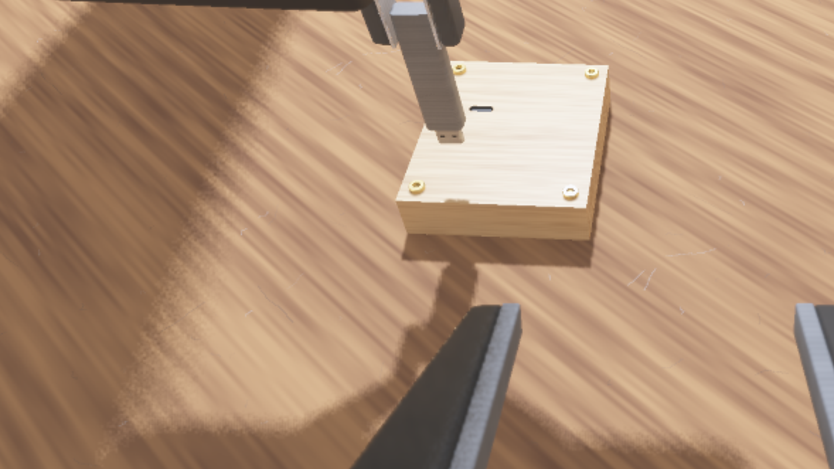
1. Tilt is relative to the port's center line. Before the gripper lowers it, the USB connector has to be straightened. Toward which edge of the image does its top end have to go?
Right
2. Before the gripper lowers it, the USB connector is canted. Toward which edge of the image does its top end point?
Left
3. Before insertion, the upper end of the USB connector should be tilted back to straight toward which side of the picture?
Right
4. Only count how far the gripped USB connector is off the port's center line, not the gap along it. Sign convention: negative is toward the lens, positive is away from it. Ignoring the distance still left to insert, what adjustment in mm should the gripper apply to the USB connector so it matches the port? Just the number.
30.4
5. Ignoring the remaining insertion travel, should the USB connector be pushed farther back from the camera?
Yes.
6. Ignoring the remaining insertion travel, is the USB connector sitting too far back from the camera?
No.
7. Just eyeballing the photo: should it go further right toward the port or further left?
It should go further right.
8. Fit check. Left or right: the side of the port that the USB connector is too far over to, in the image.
Left
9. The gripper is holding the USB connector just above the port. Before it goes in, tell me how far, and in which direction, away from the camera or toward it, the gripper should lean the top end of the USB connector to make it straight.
2 degrees, toward the camera
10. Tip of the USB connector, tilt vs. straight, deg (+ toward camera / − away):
2°
